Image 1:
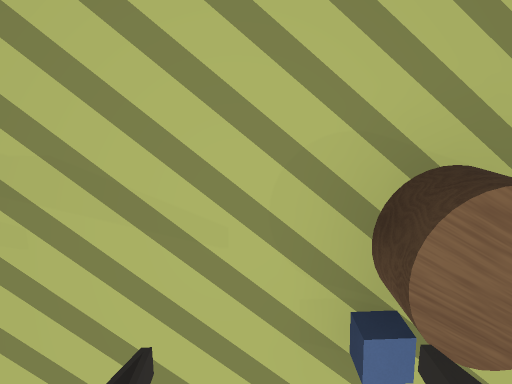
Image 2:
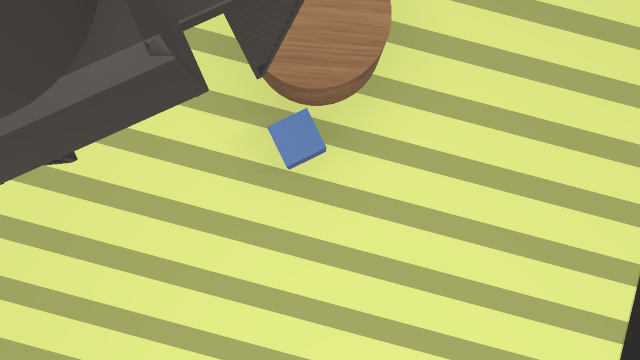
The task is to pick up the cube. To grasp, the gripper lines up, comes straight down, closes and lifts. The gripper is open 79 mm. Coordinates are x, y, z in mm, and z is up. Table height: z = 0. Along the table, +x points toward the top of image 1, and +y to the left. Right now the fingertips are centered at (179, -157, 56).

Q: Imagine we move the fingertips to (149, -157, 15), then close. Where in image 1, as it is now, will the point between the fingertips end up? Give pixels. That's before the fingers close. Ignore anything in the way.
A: (277, 356)

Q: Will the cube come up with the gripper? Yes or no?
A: No
